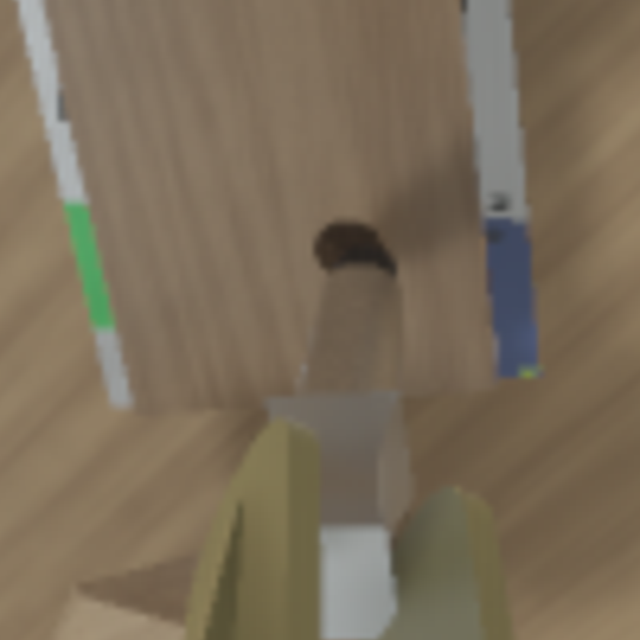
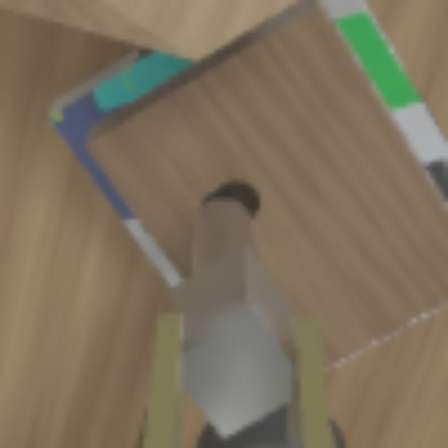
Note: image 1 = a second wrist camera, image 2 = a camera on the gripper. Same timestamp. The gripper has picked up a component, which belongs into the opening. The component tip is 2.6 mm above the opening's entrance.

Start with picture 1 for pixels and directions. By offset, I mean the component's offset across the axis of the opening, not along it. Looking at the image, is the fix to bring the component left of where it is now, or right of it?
The fix is to bring it left.
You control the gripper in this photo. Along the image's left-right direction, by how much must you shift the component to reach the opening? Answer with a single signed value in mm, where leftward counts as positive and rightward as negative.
+2.3 mm
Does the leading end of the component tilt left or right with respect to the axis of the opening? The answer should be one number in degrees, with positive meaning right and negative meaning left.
3
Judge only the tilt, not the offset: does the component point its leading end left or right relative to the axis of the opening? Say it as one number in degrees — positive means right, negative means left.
3
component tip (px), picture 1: [367, 269]
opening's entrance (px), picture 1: [348, 249]
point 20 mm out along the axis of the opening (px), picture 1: [341, 352]
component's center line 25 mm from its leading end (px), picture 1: [348, 400]
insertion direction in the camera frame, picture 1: [0.04, -0.58, 0.81]
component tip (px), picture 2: [221, 209]
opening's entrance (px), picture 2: [235, 202]
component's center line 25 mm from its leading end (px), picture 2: [228, 277]
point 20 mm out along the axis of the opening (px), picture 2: [236, 255]
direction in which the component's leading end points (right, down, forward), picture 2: [-0.05, -0.42, 0.91]
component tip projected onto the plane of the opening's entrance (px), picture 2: [221, 203]
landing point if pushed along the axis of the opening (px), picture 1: [368, 256]
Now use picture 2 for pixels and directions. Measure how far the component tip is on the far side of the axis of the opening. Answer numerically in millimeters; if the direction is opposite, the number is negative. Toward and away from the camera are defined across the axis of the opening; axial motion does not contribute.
0.1
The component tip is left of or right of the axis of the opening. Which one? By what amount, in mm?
2.4 mm left
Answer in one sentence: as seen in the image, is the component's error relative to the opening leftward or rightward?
Its error is leftward.
